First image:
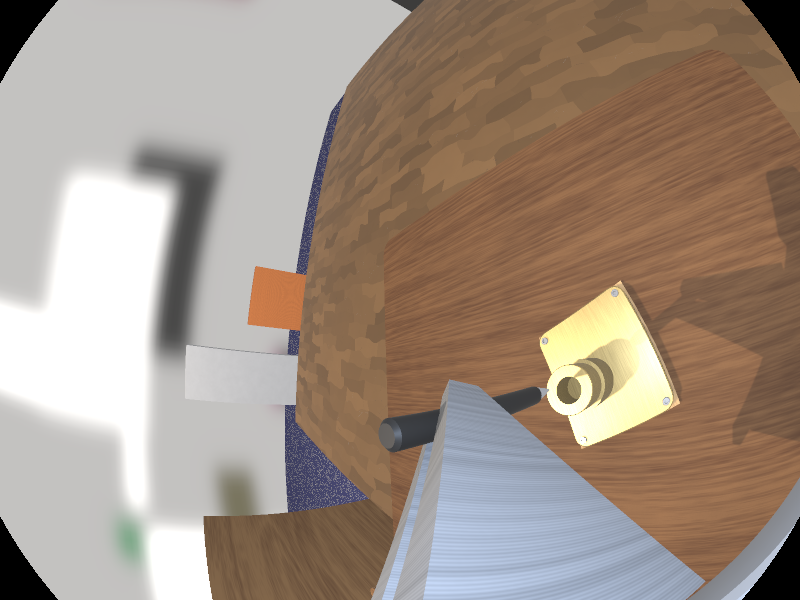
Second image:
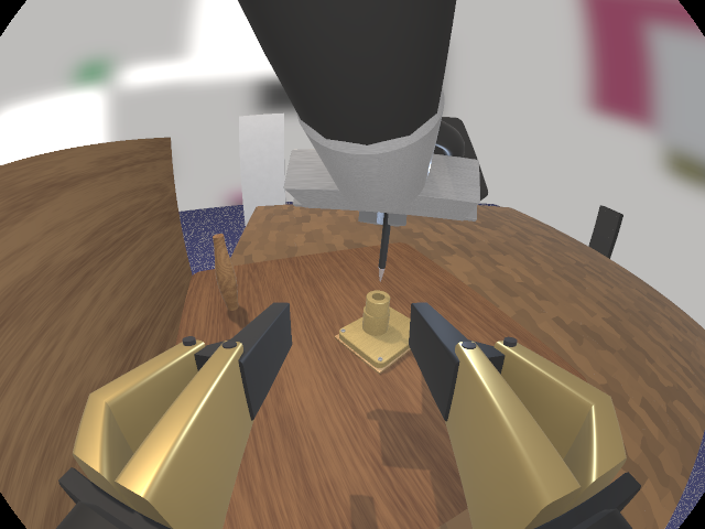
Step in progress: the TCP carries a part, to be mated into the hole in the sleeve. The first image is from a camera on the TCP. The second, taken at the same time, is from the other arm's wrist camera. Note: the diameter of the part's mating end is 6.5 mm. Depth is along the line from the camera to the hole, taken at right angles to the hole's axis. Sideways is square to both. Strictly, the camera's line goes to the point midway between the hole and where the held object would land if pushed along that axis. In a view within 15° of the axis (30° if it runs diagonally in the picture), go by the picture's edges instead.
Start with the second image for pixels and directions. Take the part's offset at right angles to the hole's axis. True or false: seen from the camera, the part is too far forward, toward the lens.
False
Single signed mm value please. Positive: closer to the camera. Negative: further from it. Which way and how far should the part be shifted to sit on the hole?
5
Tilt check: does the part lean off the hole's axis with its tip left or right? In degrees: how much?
1 degree left
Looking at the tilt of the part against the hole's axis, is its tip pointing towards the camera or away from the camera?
Away
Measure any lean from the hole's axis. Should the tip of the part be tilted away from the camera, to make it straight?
No
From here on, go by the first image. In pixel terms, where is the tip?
[548, 390]
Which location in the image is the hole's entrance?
[568, 390]
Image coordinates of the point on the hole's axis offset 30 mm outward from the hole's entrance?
[543, 399]
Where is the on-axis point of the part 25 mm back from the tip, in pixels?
[525, 398]
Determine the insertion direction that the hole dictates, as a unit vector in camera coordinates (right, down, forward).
[0.81, 0.14, 0.57]
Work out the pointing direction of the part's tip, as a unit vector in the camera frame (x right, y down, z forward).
[0.76, 0.14, 0.63]
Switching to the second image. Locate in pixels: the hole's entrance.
[378, 296]
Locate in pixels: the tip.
[380, 281]
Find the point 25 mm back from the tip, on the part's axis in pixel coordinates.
[382, 260]
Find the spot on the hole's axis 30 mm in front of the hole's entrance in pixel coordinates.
[380, 271]
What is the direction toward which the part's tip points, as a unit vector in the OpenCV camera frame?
[-0.05, 0.85, 0.52]
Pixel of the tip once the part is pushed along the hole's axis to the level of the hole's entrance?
[378, 294]
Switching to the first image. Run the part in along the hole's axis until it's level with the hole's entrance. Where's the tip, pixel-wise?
[561, 386]
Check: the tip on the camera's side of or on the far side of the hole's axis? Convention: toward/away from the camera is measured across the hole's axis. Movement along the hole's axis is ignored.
Far side
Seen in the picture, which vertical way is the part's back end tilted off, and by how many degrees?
Down, 2°
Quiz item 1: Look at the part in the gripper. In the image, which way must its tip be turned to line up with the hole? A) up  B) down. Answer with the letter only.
B
